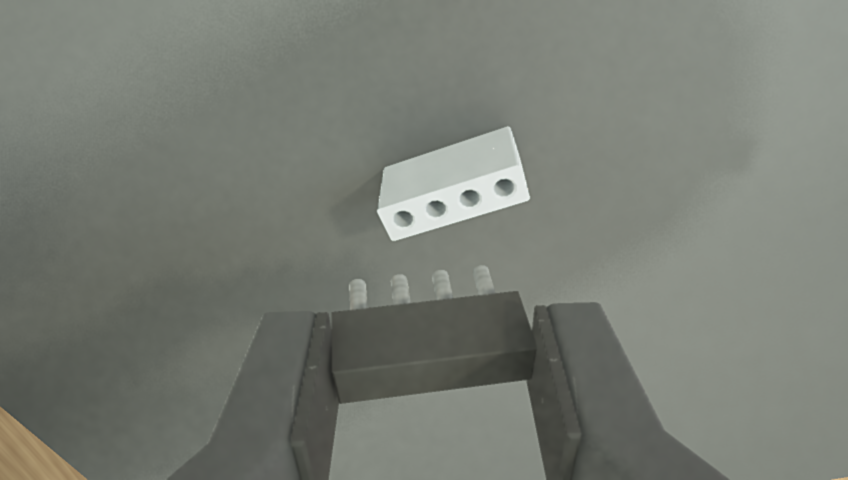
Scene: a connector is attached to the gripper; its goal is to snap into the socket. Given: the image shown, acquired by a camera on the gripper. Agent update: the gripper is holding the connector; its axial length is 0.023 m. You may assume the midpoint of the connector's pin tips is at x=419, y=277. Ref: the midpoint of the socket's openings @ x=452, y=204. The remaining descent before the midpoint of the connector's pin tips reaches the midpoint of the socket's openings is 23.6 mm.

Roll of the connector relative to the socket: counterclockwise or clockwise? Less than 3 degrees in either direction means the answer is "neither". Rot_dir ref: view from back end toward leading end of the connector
Clockwise
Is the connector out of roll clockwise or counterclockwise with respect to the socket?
Clockwise
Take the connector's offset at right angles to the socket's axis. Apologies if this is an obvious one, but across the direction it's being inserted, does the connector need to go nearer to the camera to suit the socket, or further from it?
nearer
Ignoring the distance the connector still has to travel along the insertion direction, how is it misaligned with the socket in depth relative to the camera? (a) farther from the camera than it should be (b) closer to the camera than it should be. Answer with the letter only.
a
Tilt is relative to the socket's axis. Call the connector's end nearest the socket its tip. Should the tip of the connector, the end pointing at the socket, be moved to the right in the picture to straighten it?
Yes
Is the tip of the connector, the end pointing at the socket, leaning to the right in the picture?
No
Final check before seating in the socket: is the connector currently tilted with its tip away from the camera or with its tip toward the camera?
It is tilted with its tip 6° toward the camera.
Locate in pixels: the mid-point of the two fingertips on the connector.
x=432, y=347
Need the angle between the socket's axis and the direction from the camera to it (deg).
32
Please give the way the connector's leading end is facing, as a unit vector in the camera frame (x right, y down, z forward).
[-0.13, -0.66, 0.74]
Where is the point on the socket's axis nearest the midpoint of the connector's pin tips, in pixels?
x=455, y=270
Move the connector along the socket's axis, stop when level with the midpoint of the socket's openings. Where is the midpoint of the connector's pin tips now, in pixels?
x=422, y=211
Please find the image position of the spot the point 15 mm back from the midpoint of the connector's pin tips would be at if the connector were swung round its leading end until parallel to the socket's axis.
x=417, y=333
